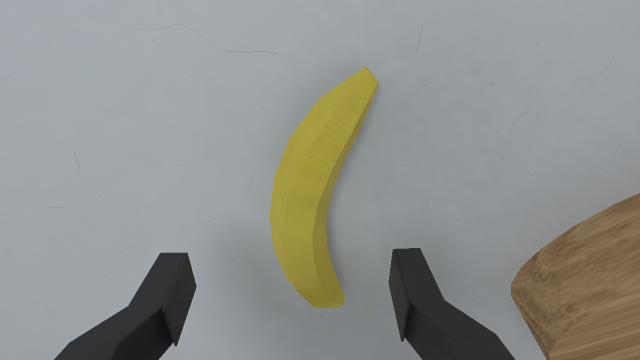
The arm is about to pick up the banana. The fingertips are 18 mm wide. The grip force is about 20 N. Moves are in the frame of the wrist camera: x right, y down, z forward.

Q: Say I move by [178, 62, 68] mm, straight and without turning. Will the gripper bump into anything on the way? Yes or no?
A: Yes

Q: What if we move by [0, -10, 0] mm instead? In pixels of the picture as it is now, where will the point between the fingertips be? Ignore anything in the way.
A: [291, 242]

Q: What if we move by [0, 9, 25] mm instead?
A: [295, 275]
